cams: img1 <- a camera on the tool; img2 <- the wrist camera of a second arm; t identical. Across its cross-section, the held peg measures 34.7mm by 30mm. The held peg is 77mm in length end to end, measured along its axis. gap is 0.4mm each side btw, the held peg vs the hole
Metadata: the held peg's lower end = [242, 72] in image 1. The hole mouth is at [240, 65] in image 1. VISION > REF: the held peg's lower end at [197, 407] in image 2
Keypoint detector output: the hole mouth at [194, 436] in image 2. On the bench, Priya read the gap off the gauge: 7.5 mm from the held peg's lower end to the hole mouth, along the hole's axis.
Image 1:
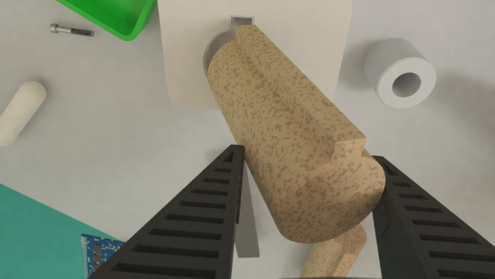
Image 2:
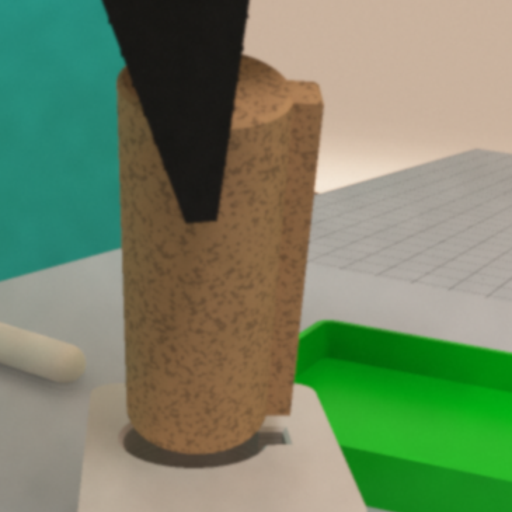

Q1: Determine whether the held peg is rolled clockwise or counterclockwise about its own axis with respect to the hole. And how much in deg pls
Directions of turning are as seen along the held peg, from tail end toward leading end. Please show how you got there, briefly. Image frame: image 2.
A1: Across its leading end, its midline runs from [119, 408] to [273, 406]
Matched to the hole, that would run from [119, 409] to [273, 405]
So it's rolled about 1° clockwise
Answer: 1° clockwise
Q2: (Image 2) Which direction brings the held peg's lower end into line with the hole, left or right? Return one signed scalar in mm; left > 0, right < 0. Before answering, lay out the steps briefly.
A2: Leading end at [197, 407], hole at [194, 436]
Gap along the axis ≈ 7.5 mm
Pushed straight in, it lands at [196, 439]
Its miss has a component of 2.3 px right
Scale that way ≈ 4.62 px/mm
Offset = 2.3 / 4.62 = 0.5 mm
Answer: +0.5
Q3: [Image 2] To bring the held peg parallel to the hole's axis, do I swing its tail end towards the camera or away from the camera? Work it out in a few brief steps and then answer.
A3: If it were straight, the held peg would be seen about 68° from end-on
It's seen about 47° from end-on
Its tail end leans 68 - 47 = 21° towards the camera, so its leading end points away from the camera
Answer: away
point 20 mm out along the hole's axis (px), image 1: [236, 86]
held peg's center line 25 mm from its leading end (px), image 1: [262, 102]
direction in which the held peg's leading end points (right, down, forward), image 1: [-0.31, -0.59, 0.75]
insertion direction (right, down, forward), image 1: [0.05, -0.58, 0.81]
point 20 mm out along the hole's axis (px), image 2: [197, 351]
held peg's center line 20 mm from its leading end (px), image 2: [200, 337]
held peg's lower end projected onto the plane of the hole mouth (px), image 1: [243, 64]
